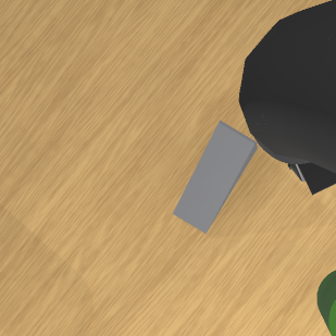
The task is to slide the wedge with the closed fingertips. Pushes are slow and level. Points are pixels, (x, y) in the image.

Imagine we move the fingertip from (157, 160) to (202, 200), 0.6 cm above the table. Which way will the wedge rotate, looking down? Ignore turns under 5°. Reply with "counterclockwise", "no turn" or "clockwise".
counterclockwise
